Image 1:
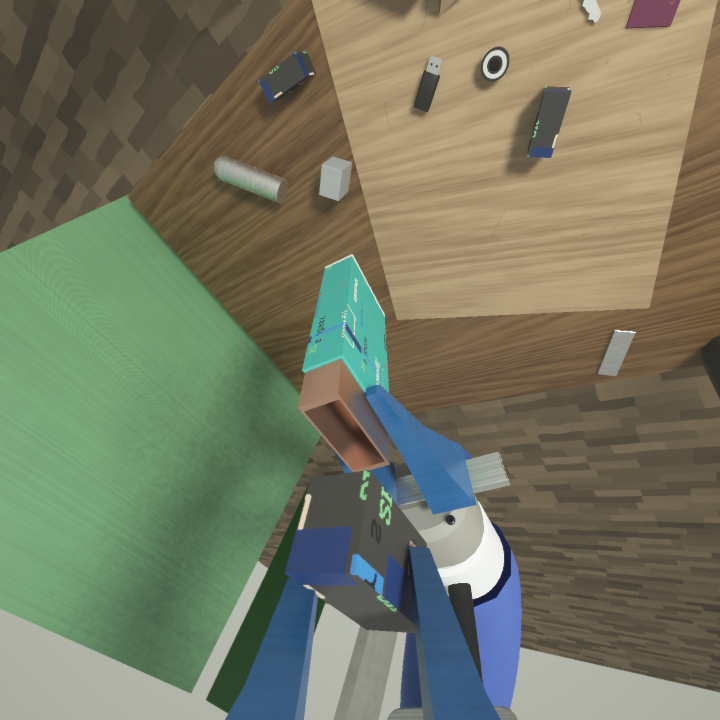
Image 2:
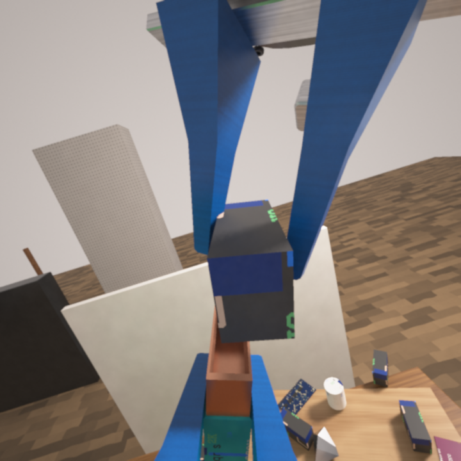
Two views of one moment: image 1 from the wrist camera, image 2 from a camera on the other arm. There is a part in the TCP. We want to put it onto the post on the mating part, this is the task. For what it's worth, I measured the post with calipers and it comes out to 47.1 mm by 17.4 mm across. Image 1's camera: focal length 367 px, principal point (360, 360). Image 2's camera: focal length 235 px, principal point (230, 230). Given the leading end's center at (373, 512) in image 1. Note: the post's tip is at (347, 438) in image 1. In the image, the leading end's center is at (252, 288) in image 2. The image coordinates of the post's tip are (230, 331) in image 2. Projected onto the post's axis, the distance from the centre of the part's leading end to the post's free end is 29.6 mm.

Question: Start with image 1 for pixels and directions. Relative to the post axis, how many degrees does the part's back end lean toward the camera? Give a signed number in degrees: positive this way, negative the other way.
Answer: -4
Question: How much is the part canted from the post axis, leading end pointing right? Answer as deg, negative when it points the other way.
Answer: 7
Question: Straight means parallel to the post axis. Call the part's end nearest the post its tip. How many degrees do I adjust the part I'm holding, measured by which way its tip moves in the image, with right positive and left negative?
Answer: -7°
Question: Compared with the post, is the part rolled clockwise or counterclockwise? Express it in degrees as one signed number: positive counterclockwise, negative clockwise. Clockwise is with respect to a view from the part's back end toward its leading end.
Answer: -1
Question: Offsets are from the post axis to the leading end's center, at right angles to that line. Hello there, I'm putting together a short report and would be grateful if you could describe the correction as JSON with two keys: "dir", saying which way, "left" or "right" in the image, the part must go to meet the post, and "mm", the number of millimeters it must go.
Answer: {"dir": "left", "mm": 11}
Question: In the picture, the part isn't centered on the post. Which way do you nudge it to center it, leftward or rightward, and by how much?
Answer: Leftward, 11 mm
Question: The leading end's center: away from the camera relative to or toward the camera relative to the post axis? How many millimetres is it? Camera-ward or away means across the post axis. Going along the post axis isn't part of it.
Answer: 3 mm away
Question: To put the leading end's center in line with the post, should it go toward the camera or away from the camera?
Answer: toward
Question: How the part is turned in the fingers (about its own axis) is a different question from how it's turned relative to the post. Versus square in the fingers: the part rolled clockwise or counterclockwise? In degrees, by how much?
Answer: 26° counterclockwise
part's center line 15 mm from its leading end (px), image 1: (367, 558)
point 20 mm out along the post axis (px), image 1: (344, 481)
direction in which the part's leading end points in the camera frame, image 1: [0.15, -0.67, 0.73]
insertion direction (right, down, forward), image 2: [-0.03, 0.93, 0.36]
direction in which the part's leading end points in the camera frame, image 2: [0.12, 0.93, 0.36]
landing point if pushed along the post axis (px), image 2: (248, 346)
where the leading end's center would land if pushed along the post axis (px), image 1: (373, 444)
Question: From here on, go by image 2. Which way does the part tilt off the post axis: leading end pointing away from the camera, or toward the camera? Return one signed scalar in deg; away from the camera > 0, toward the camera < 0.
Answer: 1
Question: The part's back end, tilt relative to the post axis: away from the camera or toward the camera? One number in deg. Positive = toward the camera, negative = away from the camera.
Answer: 1
